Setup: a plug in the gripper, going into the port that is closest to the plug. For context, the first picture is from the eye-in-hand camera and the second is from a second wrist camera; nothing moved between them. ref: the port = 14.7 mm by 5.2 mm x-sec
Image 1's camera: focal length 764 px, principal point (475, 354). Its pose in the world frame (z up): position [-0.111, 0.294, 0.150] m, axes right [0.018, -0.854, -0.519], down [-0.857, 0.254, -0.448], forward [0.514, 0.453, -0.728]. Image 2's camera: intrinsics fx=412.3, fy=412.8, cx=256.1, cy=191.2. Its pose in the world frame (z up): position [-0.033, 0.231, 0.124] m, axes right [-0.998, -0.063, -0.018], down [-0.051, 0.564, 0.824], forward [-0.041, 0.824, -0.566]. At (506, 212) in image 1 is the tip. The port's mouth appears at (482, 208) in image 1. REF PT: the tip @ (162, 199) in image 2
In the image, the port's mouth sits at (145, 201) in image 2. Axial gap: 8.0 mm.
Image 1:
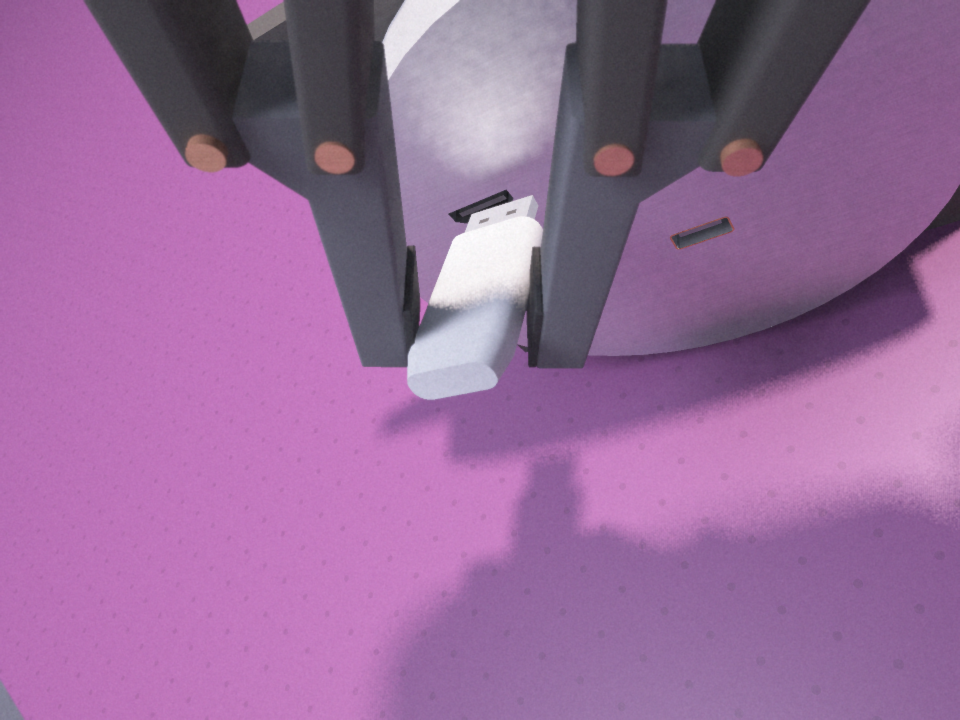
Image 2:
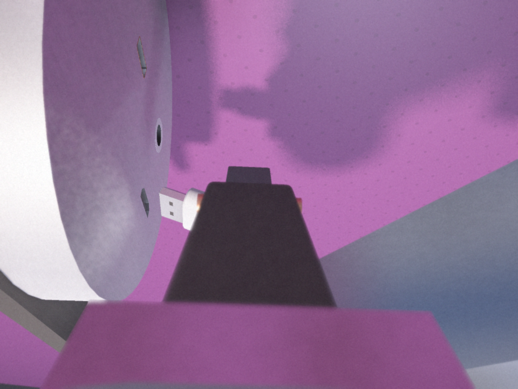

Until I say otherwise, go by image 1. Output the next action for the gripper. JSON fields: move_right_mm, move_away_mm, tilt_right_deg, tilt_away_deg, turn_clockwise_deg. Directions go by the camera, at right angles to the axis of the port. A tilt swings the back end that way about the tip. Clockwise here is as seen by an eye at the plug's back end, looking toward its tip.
{"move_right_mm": -5.0, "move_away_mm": 7.5, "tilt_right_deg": 12, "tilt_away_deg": 12, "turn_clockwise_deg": -2}

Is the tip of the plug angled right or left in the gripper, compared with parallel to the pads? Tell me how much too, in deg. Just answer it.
right, 12°

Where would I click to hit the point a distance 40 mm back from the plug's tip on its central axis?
(461, 351)

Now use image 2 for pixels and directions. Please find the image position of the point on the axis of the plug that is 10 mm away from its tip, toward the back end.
(189, 209)

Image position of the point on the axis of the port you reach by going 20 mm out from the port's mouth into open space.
(200, 203)

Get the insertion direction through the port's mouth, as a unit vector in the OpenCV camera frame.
[-1.00, -0.04, -0.03]

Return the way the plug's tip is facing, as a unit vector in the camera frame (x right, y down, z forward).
[-0.95, -0.32, 0.07]

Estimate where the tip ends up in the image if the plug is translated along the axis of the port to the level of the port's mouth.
(139, 198)

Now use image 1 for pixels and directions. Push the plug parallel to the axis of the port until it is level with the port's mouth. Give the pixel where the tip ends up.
(506, 183)

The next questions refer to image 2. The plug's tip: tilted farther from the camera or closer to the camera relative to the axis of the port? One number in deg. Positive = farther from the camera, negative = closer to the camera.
5

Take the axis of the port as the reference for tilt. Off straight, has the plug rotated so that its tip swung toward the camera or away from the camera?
Away from the camera

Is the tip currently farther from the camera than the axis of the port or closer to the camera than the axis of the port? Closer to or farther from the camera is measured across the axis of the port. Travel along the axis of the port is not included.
closer
